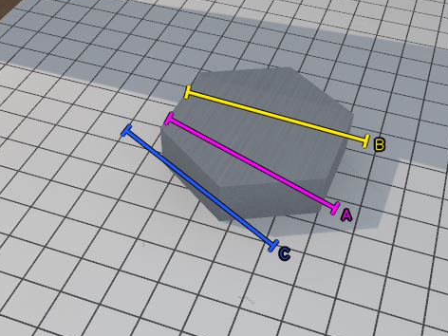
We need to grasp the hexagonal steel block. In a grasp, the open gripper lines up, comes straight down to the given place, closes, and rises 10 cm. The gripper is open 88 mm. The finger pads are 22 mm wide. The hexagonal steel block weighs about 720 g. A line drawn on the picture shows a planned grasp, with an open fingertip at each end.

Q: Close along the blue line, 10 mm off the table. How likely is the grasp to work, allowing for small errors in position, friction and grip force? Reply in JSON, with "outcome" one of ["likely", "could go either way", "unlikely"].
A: {"outcome": "unlikely"}
